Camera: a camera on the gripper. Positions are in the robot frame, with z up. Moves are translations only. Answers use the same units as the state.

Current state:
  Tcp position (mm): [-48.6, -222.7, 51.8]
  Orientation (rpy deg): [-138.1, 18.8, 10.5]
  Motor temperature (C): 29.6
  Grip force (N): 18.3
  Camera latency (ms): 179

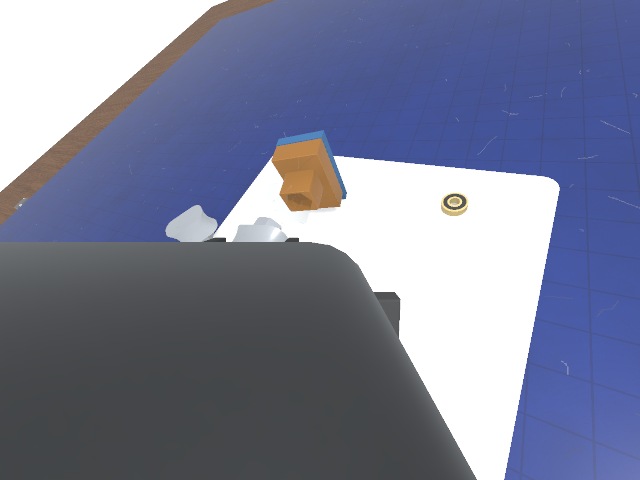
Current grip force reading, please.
18.3 N
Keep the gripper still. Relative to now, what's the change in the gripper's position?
[0.0, 0.0, 0.0]
